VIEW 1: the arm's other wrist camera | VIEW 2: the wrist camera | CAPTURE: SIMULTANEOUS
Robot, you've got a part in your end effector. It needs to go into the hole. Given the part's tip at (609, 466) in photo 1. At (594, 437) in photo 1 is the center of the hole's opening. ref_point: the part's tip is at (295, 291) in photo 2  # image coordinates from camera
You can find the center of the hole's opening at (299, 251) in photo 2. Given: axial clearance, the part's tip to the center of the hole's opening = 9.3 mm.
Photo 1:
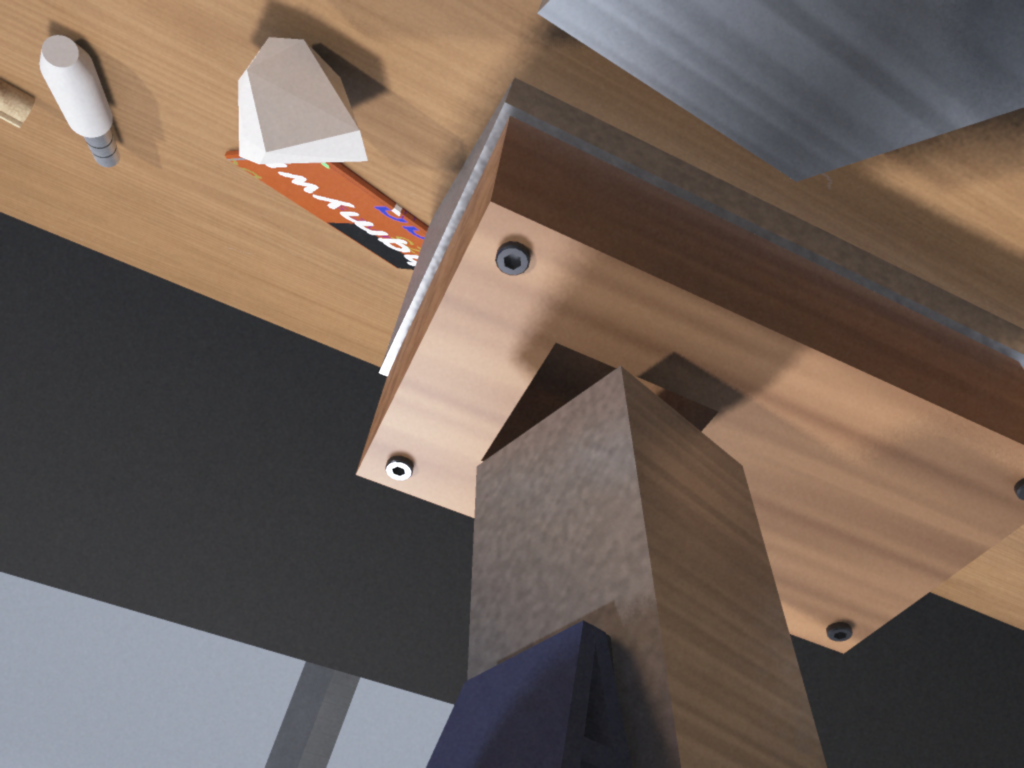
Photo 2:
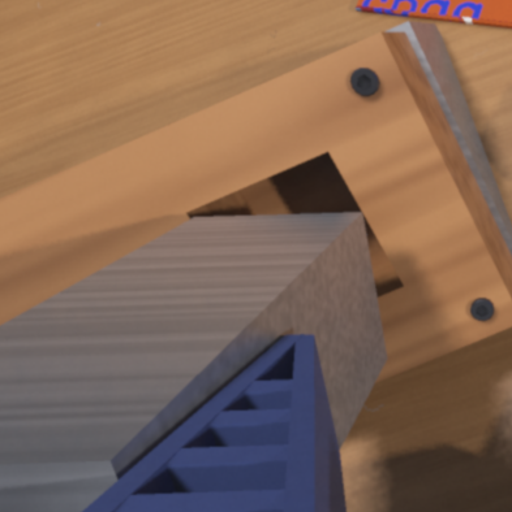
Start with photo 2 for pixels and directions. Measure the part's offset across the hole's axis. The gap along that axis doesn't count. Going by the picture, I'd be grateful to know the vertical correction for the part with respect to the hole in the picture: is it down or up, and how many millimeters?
Up, 3.8 mm
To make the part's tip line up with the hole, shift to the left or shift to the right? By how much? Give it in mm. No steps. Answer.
1.4 mm left
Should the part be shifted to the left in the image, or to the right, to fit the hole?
It should be shifted to the left.
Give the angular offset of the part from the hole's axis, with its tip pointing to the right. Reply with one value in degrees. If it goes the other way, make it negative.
5
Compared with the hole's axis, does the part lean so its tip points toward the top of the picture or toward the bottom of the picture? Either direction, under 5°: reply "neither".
neither
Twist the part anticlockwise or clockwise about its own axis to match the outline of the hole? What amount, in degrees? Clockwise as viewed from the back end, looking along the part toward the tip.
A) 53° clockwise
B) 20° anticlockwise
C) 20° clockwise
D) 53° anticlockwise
B
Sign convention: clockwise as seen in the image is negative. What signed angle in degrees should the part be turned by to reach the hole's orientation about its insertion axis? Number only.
20
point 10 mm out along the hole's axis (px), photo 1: (594, 487)
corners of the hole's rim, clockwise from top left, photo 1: (555, 342), (718, 411), (627, 516), (480, 460)
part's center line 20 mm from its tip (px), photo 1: (624, 595)
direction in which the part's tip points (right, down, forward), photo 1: [0.00, -0.67, 0.74]
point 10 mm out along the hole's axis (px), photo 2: (280, 270)
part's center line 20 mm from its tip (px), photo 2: (237, 351)
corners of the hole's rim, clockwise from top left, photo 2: (185, 212), (328, 151), (404, 286), (273, 341)
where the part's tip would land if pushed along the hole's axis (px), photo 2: (311, 272)
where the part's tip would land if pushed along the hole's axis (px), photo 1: (609, 419)
